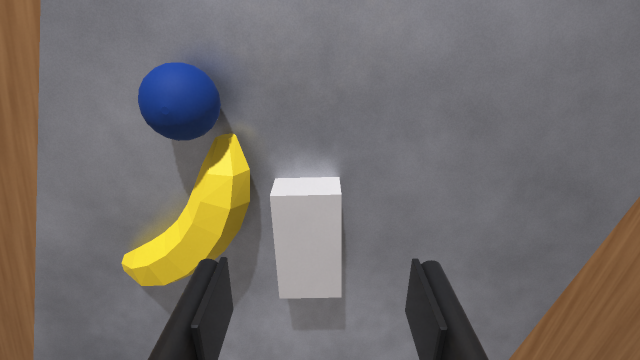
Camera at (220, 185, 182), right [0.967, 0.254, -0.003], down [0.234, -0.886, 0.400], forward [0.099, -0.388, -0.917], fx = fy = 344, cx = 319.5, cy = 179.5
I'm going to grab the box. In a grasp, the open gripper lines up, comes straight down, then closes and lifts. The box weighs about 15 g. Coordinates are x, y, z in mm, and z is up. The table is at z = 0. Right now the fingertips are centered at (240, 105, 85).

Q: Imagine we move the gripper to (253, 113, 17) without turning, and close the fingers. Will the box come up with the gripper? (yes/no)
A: no

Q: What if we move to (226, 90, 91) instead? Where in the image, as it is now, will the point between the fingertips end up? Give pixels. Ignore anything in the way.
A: (268, 319)

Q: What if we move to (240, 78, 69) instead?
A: (303, 308)

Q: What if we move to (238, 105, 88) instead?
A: (312, 289)

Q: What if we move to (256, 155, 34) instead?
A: (382, 124)
